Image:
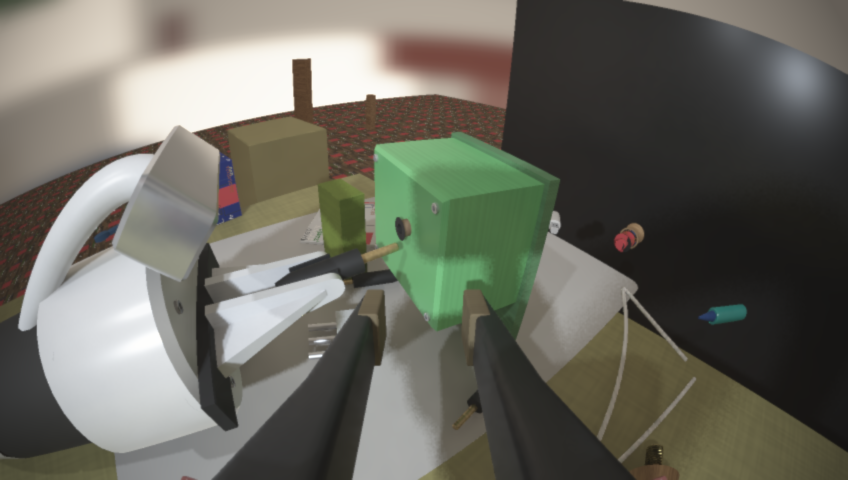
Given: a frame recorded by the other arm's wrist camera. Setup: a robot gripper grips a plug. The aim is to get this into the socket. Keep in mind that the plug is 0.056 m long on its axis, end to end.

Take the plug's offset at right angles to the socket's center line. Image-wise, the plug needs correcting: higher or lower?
Higher
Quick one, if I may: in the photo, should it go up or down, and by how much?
Up, 7.3 mm
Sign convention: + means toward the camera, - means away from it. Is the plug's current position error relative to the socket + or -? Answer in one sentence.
The error is -.
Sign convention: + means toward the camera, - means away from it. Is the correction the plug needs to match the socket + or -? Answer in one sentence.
The correction is +.
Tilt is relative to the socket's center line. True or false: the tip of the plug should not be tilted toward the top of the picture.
True
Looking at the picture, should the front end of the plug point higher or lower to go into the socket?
lower
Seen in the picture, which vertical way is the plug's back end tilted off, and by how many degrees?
Down, 7.3°
